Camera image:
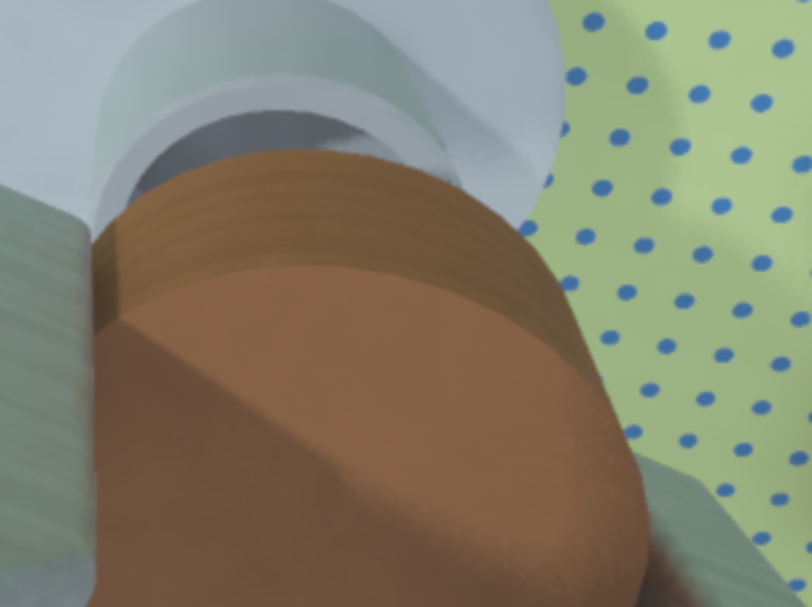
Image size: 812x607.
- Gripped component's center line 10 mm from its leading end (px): (316, 487)
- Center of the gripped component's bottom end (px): (309, 375)
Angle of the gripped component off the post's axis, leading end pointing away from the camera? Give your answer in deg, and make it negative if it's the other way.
3
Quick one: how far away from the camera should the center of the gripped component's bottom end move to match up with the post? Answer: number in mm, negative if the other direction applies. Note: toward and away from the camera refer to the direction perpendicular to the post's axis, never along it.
0.5
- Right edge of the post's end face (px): (464, 226)
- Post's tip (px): (275, 247)
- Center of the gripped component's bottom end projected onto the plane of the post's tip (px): (286, 241)
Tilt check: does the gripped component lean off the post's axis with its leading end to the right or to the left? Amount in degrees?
Right, 4°
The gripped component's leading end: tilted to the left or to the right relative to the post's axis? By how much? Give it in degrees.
Right, 4°
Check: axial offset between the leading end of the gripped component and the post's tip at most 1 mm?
No
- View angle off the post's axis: 35°
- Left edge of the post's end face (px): (97, 267)
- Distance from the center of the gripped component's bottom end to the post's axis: 1.0 mm
